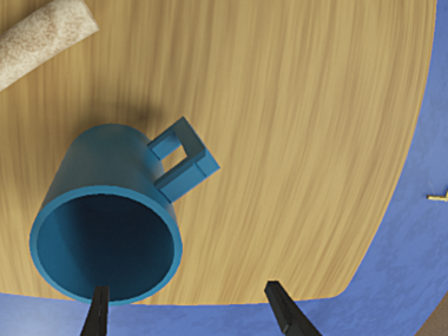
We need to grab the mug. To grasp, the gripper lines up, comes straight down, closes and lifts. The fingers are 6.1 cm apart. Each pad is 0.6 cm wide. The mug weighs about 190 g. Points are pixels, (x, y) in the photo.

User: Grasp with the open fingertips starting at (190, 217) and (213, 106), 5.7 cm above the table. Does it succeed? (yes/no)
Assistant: no
